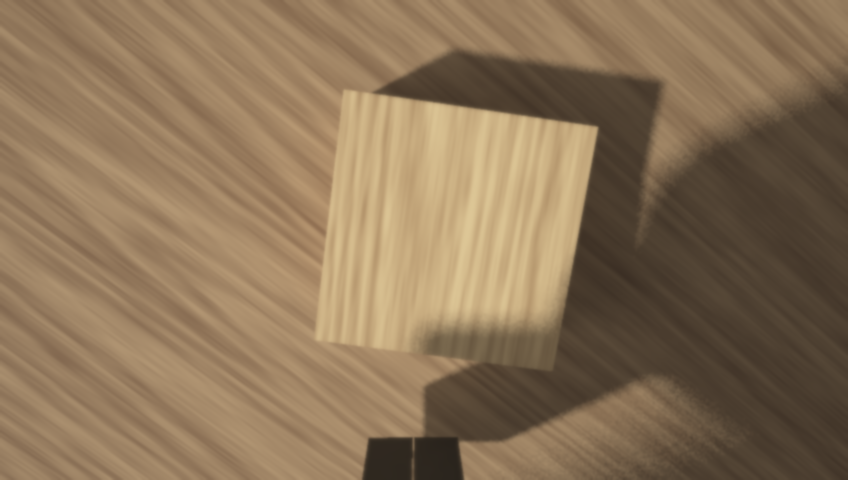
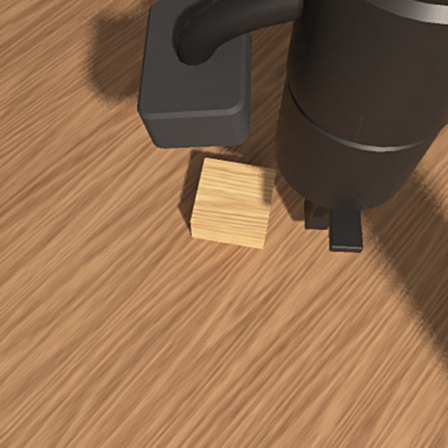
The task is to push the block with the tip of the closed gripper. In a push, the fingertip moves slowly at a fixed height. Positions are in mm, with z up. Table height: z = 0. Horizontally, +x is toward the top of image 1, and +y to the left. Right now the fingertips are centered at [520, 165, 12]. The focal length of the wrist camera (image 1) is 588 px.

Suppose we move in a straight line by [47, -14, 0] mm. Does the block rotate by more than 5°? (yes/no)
yes
